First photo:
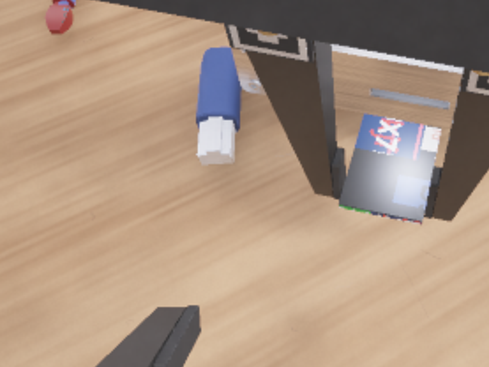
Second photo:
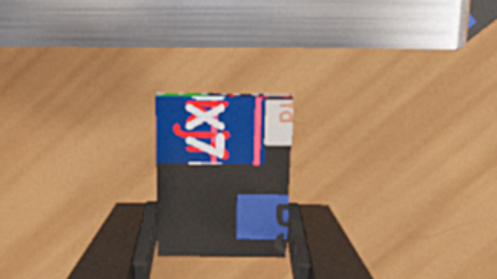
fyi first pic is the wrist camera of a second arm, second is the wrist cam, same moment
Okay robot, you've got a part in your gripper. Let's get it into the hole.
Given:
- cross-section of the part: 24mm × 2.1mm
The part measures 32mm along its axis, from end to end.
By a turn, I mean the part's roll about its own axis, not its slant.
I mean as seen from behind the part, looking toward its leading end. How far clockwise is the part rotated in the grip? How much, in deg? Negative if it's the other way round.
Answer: 0
